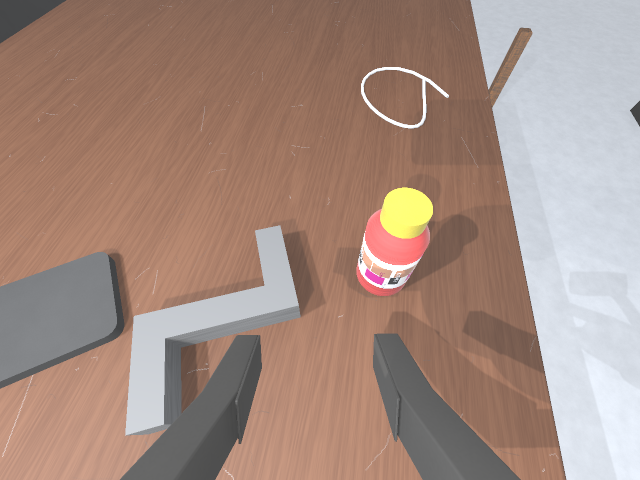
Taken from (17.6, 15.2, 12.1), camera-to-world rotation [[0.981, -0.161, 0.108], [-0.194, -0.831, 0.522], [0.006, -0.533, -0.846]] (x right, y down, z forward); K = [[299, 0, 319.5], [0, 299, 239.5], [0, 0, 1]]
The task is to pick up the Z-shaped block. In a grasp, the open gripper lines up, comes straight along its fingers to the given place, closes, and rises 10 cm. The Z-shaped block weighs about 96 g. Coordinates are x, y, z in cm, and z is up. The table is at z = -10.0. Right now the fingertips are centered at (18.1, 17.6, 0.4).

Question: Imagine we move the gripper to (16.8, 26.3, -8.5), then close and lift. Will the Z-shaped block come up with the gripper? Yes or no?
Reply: Yes
